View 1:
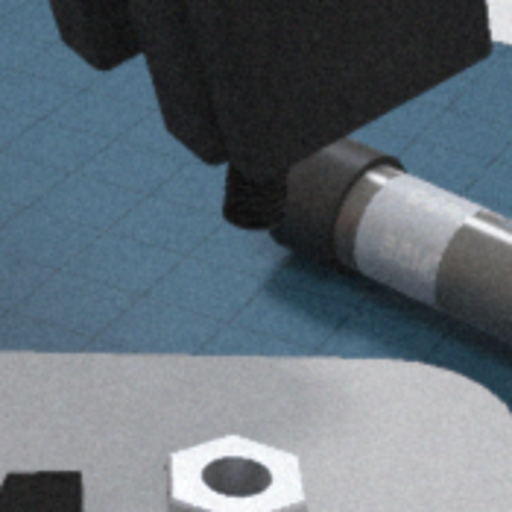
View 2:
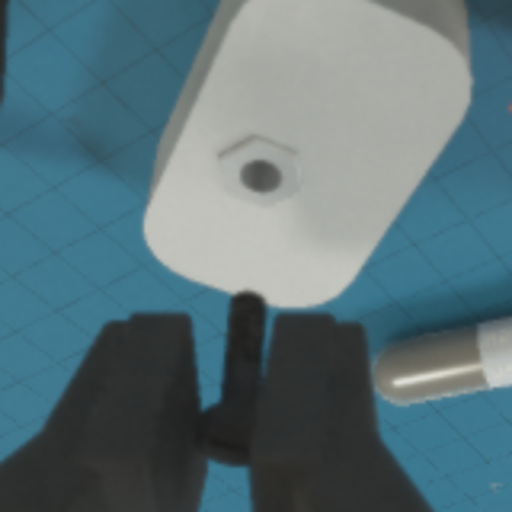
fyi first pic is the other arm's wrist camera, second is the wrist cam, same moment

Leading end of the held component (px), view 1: [252, 217]
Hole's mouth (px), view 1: [236, 476]
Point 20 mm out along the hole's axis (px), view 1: [252, 267]
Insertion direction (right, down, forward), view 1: [-0.05, 0.85, 0.52]
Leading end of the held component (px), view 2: [248, 301]
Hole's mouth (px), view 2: [261, 176]
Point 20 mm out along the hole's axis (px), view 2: [250, 278]
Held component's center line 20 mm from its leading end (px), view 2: [237, 429]
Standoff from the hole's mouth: 24 mm
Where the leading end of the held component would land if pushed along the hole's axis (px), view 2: [261, 175]
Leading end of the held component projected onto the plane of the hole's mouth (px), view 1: [233, 476]

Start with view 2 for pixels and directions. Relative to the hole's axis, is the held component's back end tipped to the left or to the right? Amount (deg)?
Right, 1°

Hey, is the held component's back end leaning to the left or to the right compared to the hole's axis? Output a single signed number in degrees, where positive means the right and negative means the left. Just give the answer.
1

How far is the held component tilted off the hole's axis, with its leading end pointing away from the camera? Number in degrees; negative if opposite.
-2

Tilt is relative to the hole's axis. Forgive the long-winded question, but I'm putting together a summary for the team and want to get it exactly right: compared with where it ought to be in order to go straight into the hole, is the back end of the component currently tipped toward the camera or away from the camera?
Away
